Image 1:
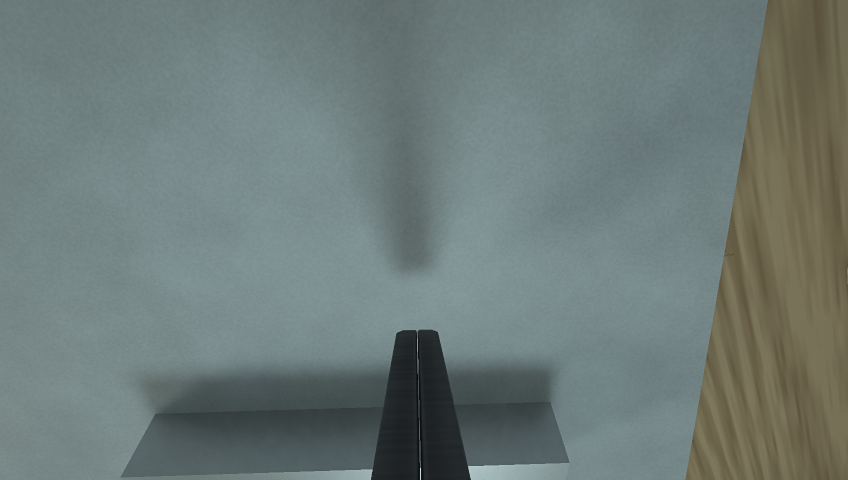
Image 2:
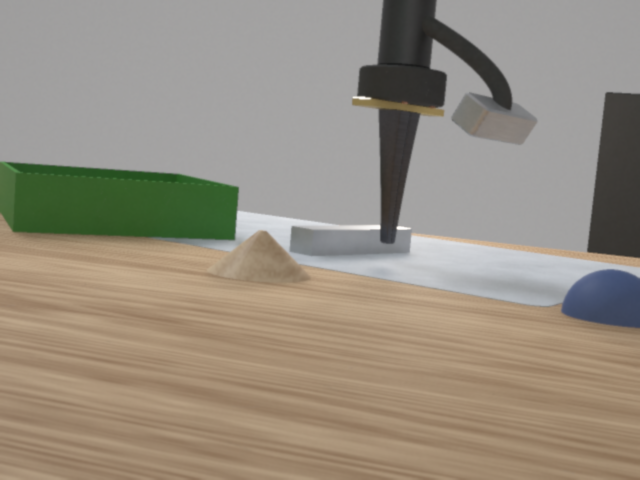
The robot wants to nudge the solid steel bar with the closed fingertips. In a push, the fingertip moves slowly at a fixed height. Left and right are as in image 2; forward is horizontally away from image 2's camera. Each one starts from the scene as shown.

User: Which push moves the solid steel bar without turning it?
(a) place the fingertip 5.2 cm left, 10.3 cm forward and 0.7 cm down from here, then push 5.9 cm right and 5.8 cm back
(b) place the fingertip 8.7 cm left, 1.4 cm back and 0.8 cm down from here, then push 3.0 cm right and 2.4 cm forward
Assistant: (b)
